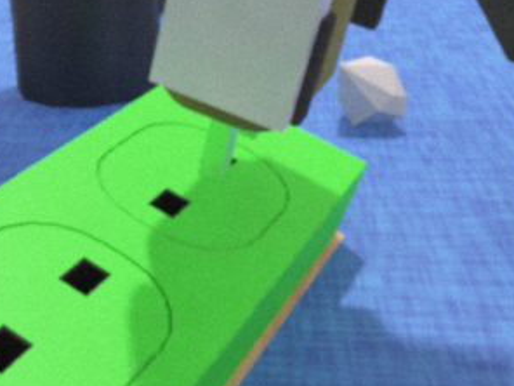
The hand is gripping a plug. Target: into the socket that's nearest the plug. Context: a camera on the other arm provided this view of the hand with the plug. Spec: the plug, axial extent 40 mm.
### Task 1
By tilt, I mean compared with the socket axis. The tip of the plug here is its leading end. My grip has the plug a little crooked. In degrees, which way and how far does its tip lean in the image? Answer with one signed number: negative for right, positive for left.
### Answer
-5.7°

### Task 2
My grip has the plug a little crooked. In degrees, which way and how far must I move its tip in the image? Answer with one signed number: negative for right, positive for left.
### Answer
5.7°

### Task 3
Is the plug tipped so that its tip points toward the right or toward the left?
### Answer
Its tip points toward the right.

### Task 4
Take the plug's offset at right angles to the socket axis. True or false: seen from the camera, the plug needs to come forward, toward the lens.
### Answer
True

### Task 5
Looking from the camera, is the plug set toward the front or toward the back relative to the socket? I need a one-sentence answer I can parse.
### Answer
It is set toward the back.

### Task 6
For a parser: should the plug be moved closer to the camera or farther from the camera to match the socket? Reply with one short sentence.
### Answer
It should be moved closer to the camera.

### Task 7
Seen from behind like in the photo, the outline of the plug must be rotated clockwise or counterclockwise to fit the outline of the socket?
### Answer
clockwise

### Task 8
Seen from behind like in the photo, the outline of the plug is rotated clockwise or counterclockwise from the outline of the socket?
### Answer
counterclockwise

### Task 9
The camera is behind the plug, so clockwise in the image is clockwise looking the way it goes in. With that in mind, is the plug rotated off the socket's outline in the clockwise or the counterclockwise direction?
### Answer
It's rotated off in the counterclockwise direction.

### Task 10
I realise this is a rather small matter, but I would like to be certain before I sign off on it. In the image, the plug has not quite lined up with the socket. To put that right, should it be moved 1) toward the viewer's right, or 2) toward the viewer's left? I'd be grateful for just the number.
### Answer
2

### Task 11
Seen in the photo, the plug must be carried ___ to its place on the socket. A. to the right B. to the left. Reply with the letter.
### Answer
B

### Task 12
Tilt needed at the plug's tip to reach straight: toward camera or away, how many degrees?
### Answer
Away, 2.6°
